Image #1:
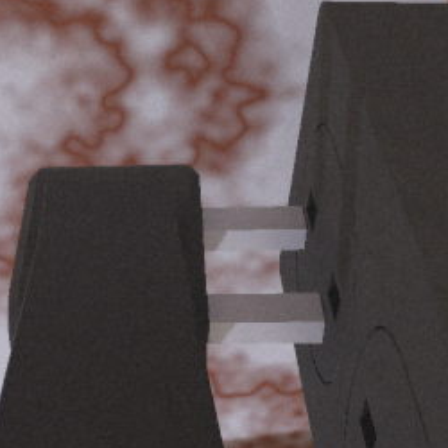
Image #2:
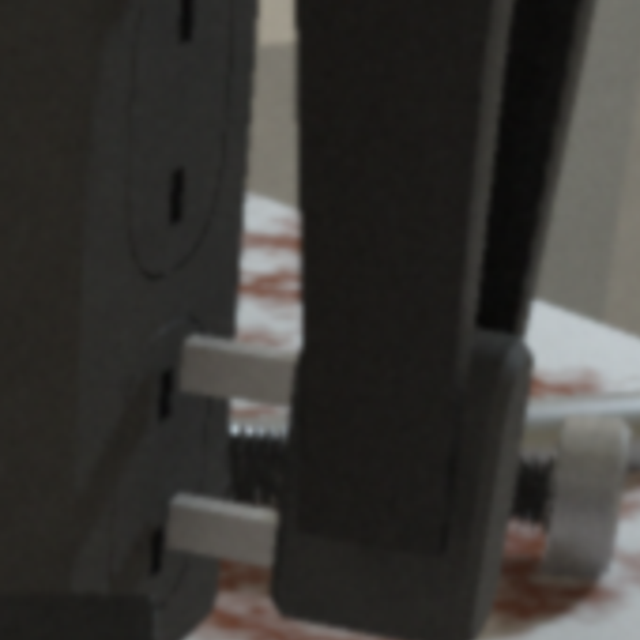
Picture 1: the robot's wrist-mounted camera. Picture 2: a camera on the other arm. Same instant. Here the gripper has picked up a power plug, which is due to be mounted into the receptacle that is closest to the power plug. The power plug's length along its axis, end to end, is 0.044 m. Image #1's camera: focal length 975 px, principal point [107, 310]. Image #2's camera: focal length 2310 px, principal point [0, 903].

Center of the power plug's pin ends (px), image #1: [314, 270]
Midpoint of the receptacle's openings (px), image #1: [322, 251]
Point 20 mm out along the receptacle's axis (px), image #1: [193, 249]
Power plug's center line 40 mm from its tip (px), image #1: [51, 273]
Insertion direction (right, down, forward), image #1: [1.00, 0.01, 0.00]
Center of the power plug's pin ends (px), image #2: [176, 442]
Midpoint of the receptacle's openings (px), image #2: [161, 474]
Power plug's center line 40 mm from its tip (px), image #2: [470, 495]
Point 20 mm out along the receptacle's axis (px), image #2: [301, 499]
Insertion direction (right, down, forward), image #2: [-0.90, -0.24, 0.37]
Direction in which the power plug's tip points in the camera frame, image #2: [-0.92, -0.23, 0.31]
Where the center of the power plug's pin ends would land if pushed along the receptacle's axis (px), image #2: [162, 439]
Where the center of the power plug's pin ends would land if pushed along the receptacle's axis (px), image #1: [327, 270]
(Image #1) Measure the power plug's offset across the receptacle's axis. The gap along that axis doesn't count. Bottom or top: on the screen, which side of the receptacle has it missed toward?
bottom
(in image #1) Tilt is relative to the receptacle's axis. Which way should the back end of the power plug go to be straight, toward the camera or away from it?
Toward the camera, by 3°.
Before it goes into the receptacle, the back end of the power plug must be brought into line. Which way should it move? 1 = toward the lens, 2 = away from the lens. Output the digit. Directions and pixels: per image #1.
1
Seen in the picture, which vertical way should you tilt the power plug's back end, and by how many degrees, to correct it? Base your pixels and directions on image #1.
Up, 2°
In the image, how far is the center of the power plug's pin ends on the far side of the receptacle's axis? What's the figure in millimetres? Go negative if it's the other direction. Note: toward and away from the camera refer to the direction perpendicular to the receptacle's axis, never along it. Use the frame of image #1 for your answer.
-4
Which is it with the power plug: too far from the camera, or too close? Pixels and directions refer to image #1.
Too close to the camera, 4 mm.
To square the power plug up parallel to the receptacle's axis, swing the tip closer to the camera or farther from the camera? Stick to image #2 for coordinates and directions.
Farther
